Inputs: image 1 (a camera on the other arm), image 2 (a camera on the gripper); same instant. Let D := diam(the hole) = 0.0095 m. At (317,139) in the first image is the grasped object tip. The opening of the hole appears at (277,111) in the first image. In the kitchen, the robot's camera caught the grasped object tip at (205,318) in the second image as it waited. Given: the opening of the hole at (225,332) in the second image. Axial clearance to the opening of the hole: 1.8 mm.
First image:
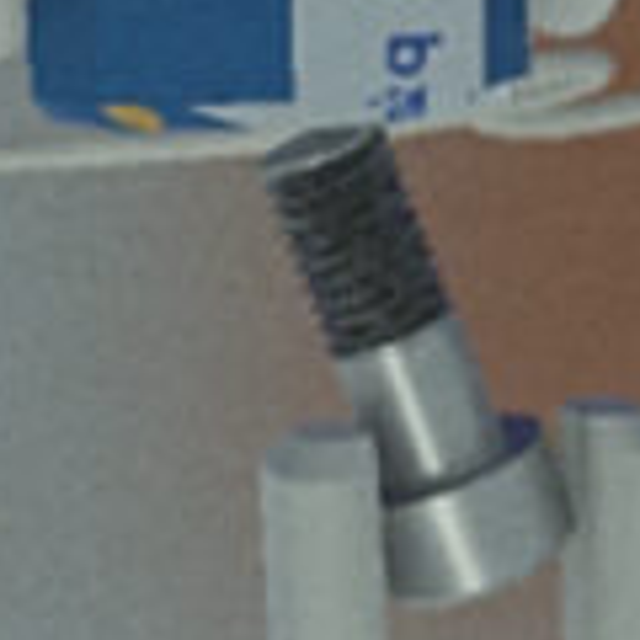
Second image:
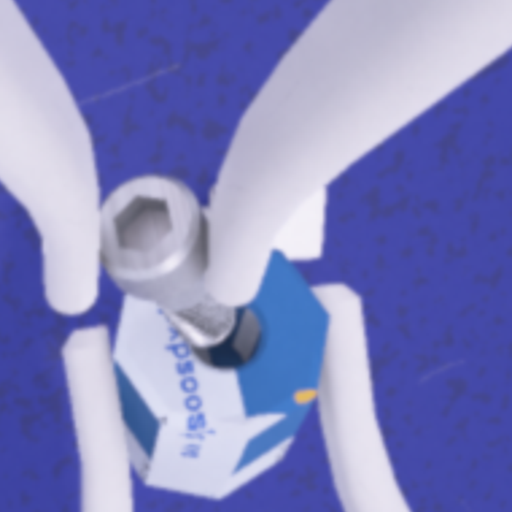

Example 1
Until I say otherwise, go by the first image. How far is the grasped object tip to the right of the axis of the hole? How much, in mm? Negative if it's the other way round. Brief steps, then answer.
Tip at (317,139), hole at (277,111)
Gap along the axis ≈ 1.8 mm
Pushed straight in, it lands at (316,107)
Its miss has a component of 38.8 px right
Scale that way ≈ 17.52 px/mm
Offset = 38.8 / 17.52 = 2.2 mm
=> +2.2

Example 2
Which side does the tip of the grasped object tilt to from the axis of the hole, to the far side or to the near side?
near side

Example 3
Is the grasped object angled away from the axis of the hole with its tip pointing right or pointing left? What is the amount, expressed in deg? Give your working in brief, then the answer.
Tip at (317,139)
20 mm back along its center line: (438,447)
If it were straight, that would be at (326,478)
The difference has a component of 113.3 px right
At about 16.96 px/mm, that's 113.3 / 16.96 = 6.7 mm
Its rear end leans asin(6.7 / 20) = 20° that way, so its tip points left
=> 20° left

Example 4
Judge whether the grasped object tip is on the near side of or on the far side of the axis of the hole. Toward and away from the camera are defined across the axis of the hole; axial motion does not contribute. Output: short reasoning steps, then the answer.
The first image: tip at (317,139), hole at (277,111)
The second image: tip at (205,318), hole at (225,332)
Let g be the gap along the axis, d the offset away from the first image's camera, and s the offset to the right in the first image
s ≈ 2.2 mm
In the first image it looks 1.7 mm out along the axis: 1.0 g - 0.08 d = 1.7
In the second image it looks 0.9 mm out along the axis: 0.38 g + 0.76 d - 0.52 s = 0.9
Solving: g = 1.8 mm, d = 1.8 mm
=> far side
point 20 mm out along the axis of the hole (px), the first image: (288,455)
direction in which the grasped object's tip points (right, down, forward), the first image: [-0.38, -0.89, -0.26]
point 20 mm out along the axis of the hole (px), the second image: (246,267)
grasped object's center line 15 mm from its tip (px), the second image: (174,270)
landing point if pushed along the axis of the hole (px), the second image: (204,323)

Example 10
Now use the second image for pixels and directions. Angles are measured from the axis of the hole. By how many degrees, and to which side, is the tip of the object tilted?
20° to the right

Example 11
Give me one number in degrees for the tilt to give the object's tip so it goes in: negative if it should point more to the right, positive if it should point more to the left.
+20°

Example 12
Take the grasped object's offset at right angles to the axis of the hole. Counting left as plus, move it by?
-2.8 mm
